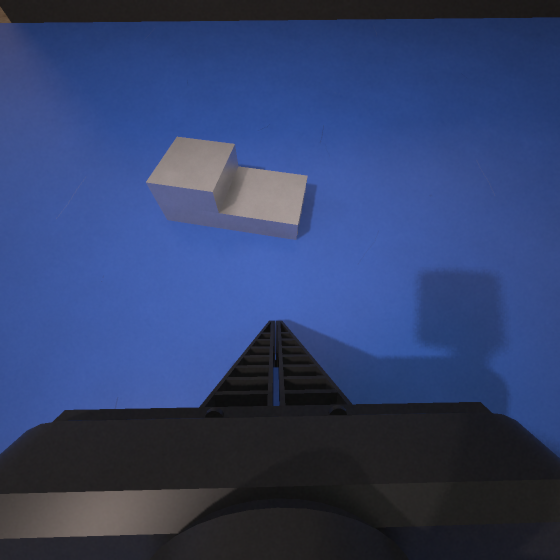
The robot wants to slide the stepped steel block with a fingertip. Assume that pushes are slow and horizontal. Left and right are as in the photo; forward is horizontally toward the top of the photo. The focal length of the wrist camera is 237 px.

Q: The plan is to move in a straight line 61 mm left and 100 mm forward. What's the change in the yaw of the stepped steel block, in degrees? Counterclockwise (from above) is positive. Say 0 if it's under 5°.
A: -18

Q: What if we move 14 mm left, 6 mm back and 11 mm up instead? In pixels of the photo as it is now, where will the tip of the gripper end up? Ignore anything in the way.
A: (251, 330)

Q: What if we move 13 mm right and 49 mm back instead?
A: (300, 421)
